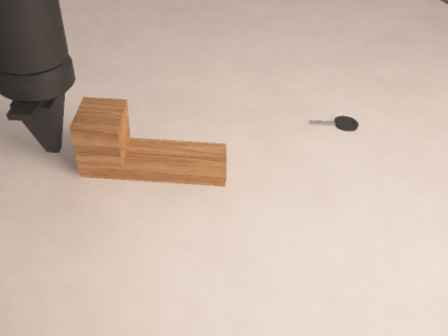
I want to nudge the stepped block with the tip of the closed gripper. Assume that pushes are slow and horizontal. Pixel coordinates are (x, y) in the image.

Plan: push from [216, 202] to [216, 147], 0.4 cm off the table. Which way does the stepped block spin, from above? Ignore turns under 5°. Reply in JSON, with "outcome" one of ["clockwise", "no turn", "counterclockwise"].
{"outcome": "counterclockwise"}
